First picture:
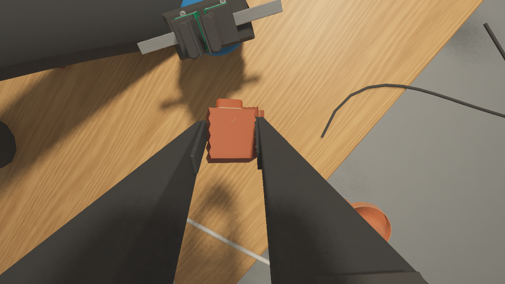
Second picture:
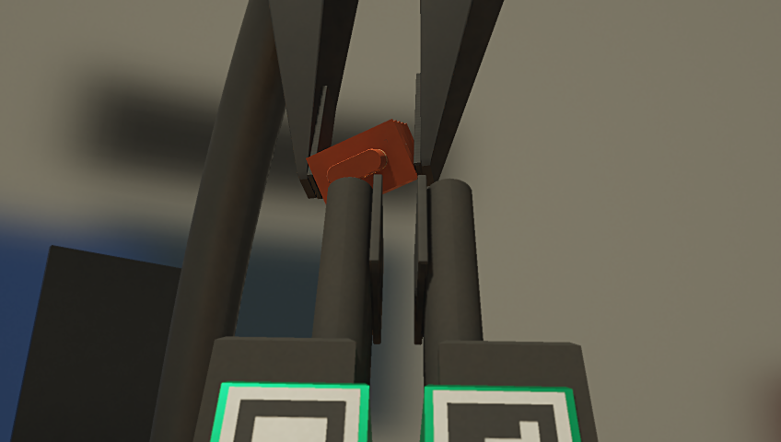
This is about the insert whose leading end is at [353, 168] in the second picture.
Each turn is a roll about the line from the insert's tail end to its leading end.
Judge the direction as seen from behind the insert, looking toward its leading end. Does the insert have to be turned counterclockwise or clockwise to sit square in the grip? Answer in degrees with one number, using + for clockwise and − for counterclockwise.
-17
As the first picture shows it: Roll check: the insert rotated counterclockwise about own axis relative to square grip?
No
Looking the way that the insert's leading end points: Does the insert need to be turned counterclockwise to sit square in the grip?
Yes
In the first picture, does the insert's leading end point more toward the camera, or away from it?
Away
